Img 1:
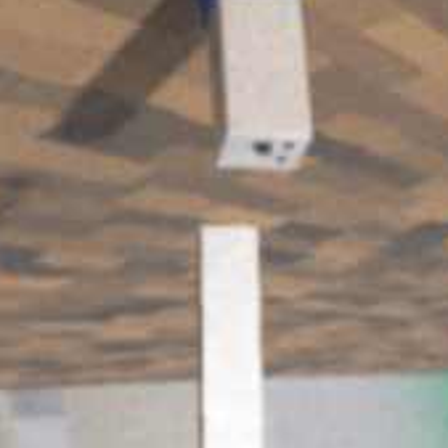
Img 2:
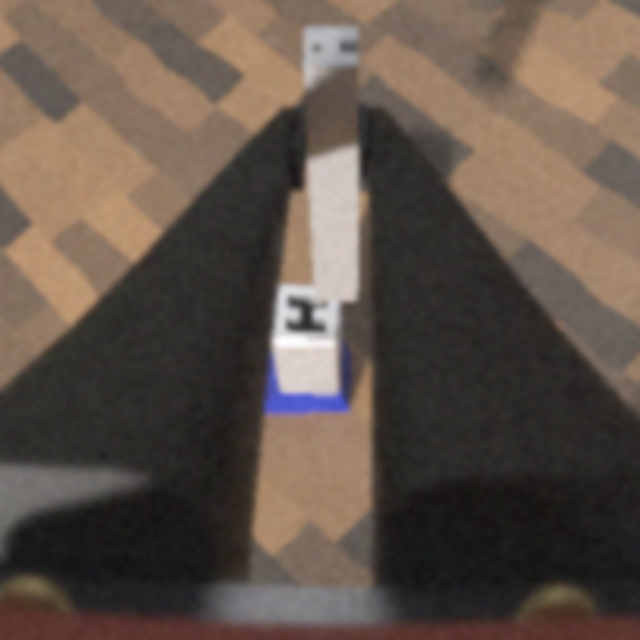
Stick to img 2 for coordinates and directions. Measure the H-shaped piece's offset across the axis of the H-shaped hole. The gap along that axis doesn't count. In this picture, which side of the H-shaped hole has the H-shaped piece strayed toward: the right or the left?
It has strayed toward the right.

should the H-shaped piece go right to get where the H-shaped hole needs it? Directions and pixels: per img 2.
no

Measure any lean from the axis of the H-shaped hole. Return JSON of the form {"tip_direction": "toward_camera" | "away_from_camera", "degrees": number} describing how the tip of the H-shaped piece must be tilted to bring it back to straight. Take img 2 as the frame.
{"tip_direction": "away_from_camera", "degrees": 7}

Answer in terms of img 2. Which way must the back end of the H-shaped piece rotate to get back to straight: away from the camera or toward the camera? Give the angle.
Toward the camera, 7°

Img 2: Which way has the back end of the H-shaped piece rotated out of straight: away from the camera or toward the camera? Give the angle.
Away from the camera, 7°
